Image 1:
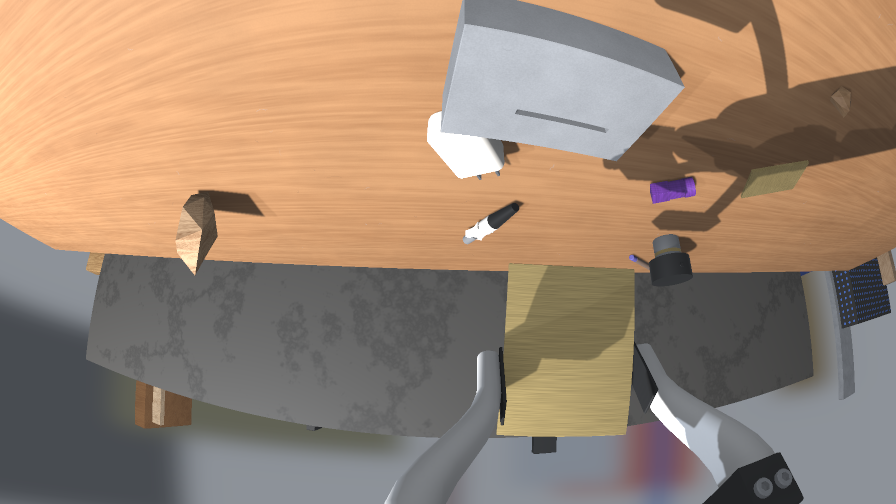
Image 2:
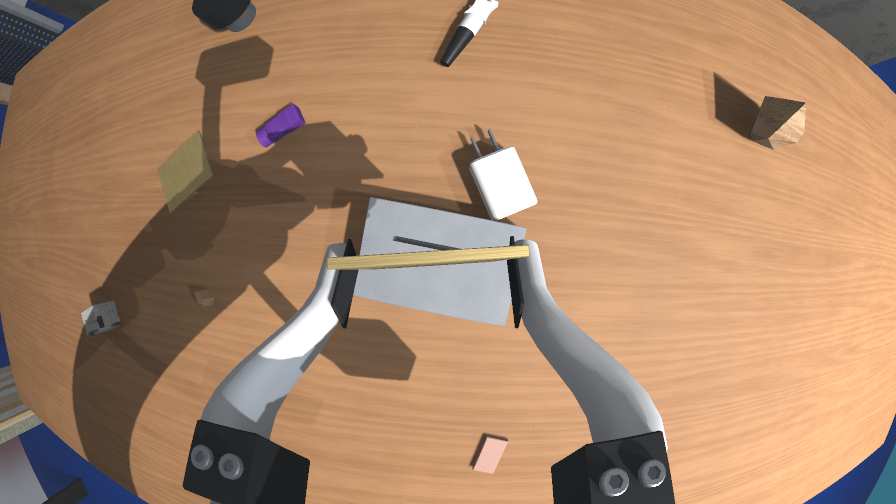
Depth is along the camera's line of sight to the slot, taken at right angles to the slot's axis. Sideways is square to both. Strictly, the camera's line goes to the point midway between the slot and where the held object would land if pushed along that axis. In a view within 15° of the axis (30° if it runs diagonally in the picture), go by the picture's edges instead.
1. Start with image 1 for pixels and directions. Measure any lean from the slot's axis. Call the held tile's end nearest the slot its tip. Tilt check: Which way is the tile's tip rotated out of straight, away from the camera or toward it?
The tip is rotated 5° toward the camera.
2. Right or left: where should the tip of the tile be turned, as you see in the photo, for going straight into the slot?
left
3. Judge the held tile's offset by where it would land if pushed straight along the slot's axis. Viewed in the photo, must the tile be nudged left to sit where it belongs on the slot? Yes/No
No
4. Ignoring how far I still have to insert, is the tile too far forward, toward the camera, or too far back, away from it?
It's too far forward.
